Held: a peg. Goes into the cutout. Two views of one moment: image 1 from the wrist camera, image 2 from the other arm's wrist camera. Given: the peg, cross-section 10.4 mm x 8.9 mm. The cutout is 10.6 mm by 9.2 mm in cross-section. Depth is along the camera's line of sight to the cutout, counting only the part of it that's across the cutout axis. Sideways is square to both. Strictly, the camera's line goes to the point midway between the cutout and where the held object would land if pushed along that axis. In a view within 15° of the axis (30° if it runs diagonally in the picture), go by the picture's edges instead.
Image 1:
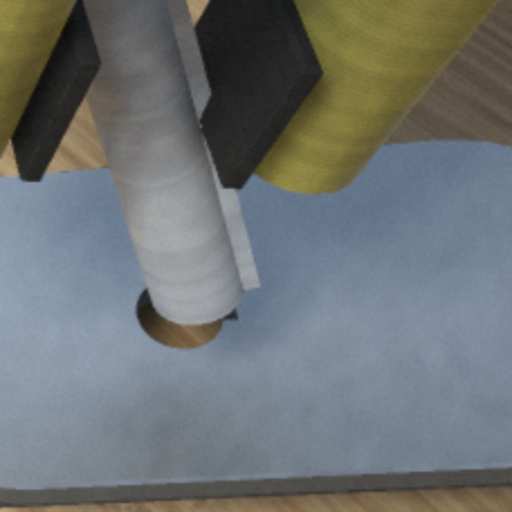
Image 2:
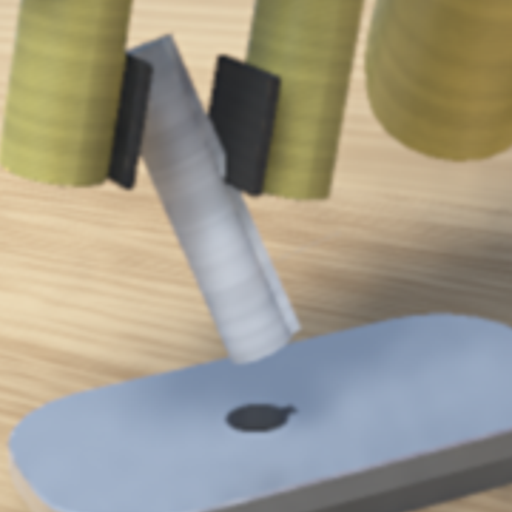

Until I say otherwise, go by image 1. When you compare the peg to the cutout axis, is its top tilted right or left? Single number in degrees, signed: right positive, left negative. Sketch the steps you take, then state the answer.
Tip at (196, 291)
30 mm back along its center line: (132, 74)
If it were straight, that would be at (248, 114)
The difference has a component of 124.5 px left
At about 12.06 px/mm, that's 124.5 / 12.06 = 10.3 mm
Its top leans asin(10.3 / 30) = 20° that way, so its tip points right
So: -20

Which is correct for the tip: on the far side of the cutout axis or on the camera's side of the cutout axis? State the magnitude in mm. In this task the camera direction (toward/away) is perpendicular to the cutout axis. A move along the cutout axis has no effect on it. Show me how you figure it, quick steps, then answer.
Image 1: tip at (196, 291), cutout at (179, 313)
Image 2: tip at (261, 347), cutout at (257, 418)
Let g be the gap along the axis, d the offset away from image 1's camera, and s the offset to the right in image 1
s ≈ 1.1 mm
In image 1 it looks 2.6 mm out along the axis: 0.52 g + 0.85 d - 0.01 s = 2.6
In image 2 it looks 9.5 mm out along the axis: 0.89 g + 0.45 d = 9.5
Solving: g = 13.2 mm, d = -5.0 mm
So: Camera's side, 5.0 mm

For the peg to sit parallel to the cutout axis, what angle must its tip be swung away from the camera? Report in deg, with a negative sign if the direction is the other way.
7

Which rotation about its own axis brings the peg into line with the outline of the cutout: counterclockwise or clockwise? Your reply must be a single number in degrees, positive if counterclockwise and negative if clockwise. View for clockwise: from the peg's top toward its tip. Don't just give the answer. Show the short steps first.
Across its tip, its midline runs from (145, 303) to (250, 279)
Matched to the cutout, that would run from (145, 303) to (250, 279)
So it's rolled about 0°
So: 0

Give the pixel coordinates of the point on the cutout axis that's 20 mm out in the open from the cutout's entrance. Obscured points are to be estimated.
(206, 214)

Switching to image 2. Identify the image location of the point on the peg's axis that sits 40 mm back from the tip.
(143, 81)

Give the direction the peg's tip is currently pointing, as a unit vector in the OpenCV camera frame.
[0.40, 0.90, 0.17]

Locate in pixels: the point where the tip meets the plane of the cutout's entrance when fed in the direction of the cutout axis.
(265, 433)

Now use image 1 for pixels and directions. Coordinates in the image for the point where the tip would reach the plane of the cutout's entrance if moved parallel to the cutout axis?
(179, 353)
